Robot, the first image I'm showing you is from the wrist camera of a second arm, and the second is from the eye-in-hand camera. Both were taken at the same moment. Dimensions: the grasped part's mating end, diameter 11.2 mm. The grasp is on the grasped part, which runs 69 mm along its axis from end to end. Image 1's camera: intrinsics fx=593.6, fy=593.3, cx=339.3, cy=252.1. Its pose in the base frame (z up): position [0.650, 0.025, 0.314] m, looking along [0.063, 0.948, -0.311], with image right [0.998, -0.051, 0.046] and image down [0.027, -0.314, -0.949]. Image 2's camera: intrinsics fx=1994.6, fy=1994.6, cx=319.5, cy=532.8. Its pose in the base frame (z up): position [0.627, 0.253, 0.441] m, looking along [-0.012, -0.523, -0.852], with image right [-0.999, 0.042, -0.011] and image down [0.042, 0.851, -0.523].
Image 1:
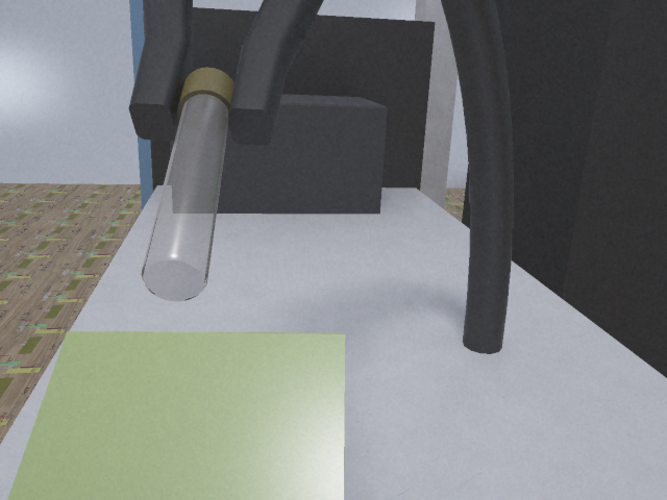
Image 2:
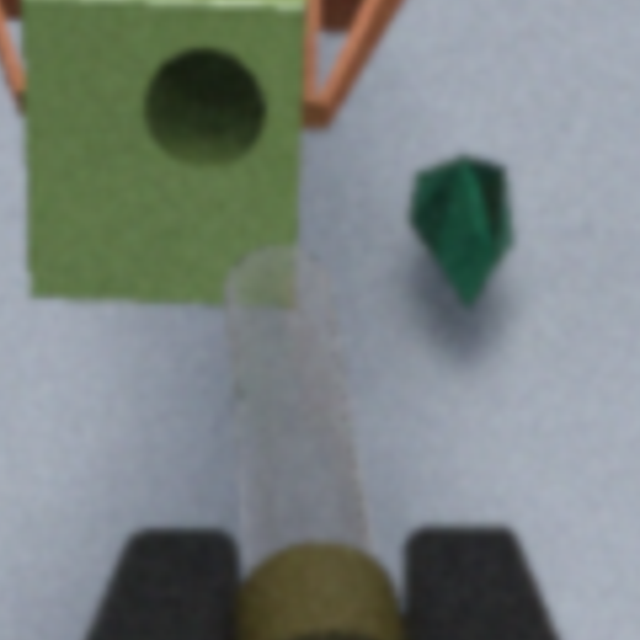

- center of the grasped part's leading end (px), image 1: (174, 281)
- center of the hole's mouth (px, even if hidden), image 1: (186, 379)
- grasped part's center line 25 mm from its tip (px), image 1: (190, 194)
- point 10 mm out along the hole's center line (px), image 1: (199, 314)
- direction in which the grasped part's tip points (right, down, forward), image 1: [0.07, 0.68, -0.73]
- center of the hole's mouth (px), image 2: (204, 109)
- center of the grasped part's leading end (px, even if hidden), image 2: (277, 288)
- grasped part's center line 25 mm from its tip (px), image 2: (292, 410)
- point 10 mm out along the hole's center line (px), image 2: (199, 131)
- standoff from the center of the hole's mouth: 24.9 mm
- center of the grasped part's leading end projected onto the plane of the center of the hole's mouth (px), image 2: (282, 219)
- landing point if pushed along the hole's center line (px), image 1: (141, 418)
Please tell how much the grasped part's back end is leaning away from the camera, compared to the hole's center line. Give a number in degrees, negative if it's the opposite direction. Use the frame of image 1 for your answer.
9.3
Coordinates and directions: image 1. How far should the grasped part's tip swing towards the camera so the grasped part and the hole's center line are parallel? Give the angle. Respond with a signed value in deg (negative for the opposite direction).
-9.3
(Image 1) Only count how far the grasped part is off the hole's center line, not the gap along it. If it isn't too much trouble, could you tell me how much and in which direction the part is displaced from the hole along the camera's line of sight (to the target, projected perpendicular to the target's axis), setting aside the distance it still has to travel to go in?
14.7 mm away from the camera
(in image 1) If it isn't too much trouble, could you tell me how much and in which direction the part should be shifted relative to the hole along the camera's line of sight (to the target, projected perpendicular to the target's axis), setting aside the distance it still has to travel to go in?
14.7 mm toward the camera
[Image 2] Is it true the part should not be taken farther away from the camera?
Yes
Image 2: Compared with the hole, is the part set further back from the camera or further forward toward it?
Further back
